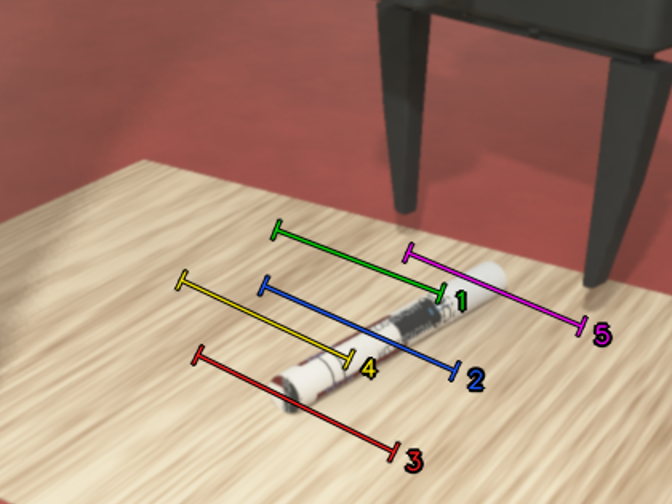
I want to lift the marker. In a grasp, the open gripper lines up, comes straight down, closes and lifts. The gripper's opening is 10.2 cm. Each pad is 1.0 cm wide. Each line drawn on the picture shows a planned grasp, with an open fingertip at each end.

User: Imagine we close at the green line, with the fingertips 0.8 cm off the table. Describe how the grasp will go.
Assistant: A finger hits the marker on the way in.
